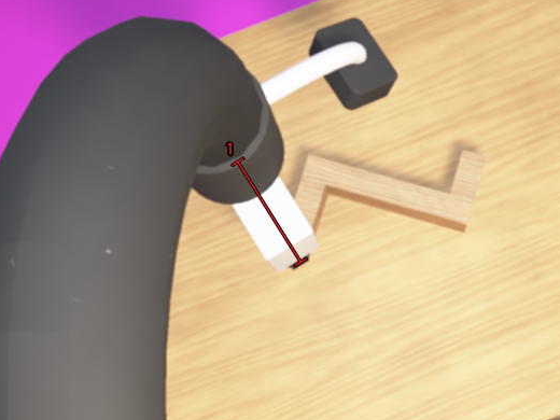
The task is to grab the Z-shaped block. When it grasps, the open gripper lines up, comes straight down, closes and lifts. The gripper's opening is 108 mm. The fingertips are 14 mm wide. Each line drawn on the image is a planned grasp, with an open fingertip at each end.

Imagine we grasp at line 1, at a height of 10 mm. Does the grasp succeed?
No.
